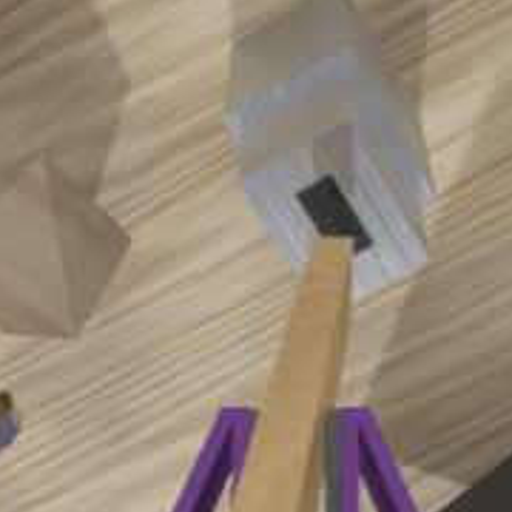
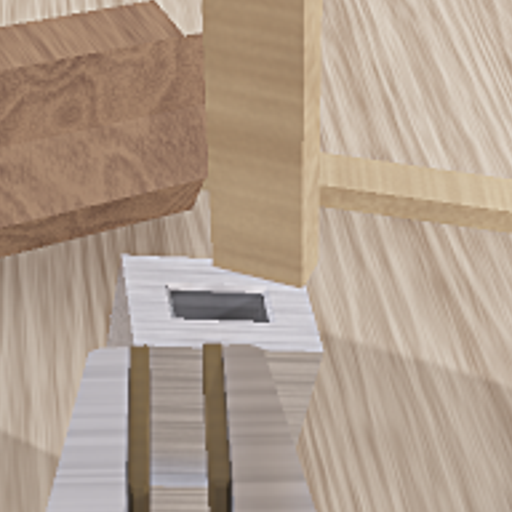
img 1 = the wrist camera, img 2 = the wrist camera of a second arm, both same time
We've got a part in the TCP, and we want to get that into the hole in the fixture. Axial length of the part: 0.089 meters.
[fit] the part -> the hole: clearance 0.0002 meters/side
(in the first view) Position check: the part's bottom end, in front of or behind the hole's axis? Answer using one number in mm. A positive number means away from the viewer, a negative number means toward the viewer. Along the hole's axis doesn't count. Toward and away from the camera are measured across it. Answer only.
4.4
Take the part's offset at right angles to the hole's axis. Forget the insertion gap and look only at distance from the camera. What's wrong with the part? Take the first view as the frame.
Too far from the camera.
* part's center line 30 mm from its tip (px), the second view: (262, 43)
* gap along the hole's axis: 8.3 mm
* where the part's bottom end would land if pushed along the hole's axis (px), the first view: (331, 252)
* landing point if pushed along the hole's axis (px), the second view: (252, 317)
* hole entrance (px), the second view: (220, 302)
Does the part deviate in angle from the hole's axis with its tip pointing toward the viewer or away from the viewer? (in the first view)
away
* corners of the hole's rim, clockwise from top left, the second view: (170, 285), (263, 289), (270, 319), (175, 315)
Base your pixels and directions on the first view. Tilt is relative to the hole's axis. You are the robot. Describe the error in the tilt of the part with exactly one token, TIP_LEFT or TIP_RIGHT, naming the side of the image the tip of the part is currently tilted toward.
TIP_RIGHT
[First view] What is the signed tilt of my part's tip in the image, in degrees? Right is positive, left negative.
5°
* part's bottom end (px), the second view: (265, 264)
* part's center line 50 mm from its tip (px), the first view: (299, 421)
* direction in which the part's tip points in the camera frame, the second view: [0.06, 0.76, 0.65]
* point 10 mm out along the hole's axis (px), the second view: (234, 238)
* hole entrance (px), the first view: (335, 222)
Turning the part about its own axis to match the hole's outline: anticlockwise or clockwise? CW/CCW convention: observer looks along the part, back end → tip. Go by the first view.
anticlockwise
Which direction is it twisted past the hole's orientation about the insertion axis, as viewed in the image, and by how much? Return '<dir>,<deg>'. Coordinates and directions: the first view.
clockwise,31
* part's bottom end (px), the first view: (332, 279)
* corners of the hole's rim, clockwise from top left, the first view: (295, 196), (331, 176), (374, 246), (339, 265)
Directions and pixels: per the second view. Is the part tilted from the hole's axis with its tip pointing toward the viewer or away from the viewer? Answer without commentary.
away
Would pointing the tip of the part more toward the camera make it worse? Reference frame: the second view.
No
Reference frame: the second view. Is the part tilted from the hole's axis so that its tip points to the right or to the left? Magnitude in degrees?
right, 11 deg
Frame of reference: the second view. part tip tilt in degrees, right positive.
11
